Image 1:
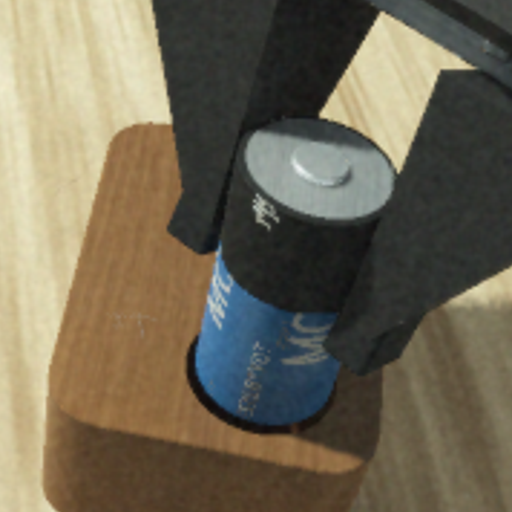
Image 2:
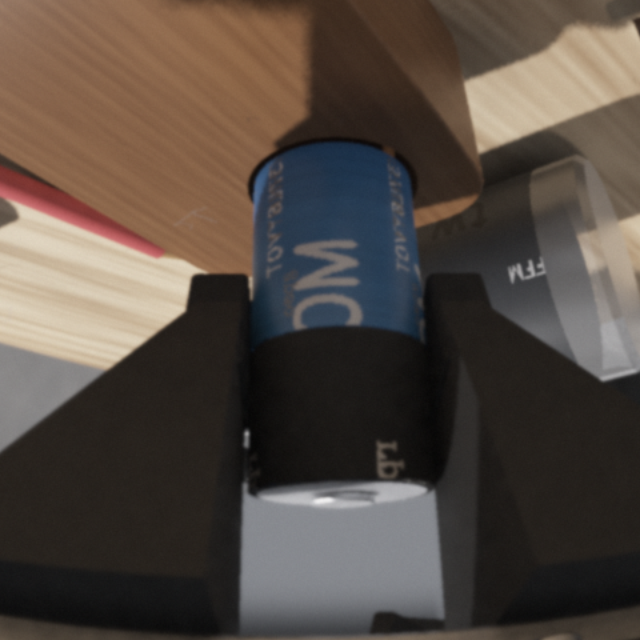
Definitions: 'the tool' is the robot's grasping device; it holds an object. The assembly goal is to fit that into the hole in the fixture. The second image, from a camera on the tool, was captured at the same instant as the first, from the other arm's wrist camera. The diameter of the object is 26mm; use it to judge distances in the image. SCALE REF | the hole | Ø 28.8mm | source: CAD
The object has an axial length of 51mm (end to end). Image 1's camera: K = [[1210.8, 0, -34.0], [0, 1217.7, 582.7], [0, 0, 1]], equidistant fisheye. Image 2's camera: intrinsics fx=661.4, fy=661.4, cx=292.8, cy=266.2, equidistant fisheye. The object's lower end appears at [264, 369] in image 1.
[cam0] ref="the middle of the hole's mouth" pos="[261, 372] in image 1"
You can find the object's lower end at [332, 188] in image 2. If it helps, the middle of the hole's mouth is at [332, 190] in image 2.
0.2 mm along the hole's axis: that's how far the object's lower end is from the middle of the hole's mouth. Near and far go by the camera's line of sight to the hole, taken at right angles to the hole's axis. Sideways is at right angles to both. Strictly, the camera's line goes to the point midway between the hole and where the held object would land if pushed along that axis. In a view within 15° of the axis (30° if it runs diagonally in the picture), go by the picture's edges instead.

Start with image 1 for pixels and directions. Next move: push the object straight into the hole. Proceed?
Yes. It's lined up and straight, so guide it straight in.
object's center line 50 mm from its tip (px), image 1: [320, 166]
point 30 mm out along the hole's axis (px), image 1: [293, 259]
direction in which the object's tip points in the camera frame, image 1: [0.02, 0.49, 0.87]
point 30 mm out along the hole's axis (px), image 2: [338, 359]
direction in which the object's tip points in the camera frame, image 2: [0.00, -0.89, 0.46]
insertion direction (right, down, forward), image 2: [0.00, -0.89, 0.46]
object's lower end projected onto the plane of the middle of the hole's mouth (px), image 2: [332, 187]
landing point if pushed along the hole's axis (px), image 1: [264, 370]
